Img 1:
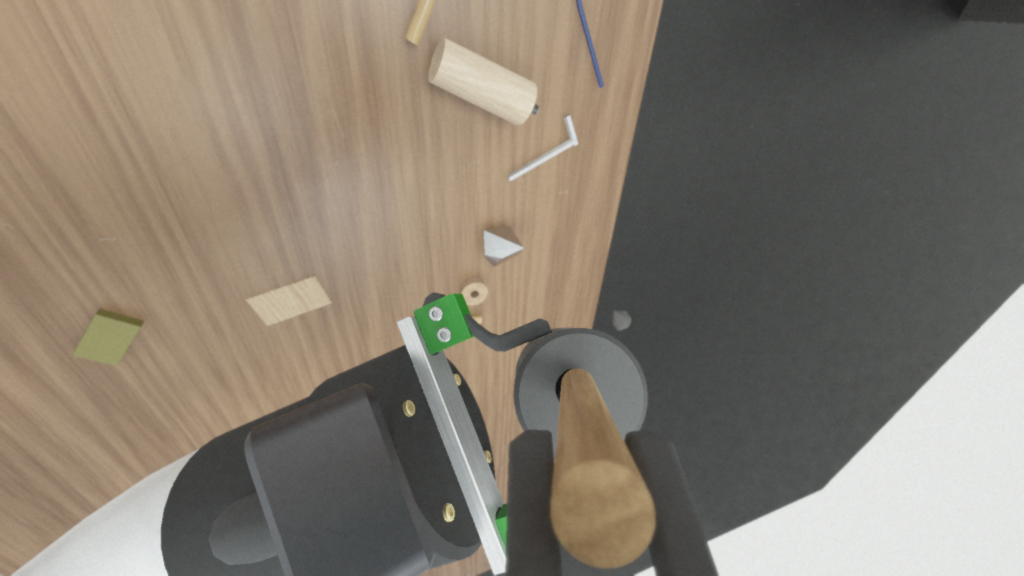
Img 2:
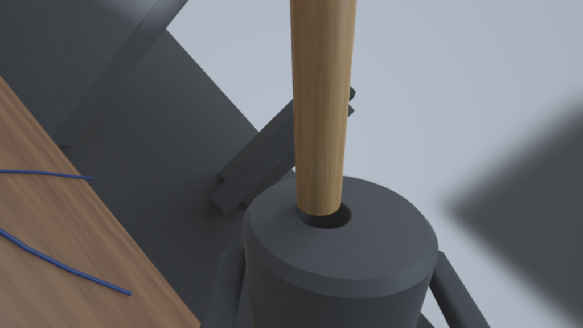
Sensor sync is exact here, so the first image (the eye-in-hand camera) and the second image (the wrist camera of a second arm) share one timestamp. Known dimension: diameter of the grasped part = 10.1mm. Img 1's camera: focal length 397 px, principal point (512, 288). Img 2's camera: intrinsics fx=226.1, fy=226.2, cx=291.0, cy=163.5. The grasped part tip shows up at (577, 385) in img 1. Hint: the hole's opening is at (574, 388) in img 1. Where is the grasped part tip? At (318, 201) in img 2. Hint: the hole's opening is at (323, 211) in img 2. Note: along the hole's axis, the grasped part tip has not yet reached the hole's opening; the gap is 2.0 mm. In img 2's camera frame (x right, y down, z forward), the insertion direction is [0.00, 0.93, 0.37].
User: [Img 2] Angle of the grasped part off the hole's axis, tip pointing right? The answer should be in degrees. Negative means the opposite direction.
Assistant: 1
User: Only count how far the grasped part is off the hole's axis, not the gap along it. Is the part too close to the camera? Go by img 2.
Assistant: No.
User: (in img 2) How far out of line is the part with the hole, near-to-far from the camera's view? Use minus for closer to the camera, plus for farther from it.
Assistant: +1 mm
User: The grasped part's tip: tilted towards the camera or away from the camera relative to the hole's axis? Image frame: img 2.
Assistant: away
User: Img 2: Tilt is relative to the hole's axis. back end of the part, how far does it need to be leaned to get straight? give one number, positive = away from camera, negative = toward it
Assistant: +7°
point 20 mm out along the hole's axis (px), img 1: (585, 400)
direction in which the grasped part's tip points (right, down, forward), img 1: [0.14, 0.09, 0.99]
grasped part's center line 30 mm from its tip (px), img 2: (321, 57)
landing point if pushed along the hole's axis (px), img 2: (317, 208)
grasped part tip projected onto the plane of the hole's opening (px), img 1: (576, 384)
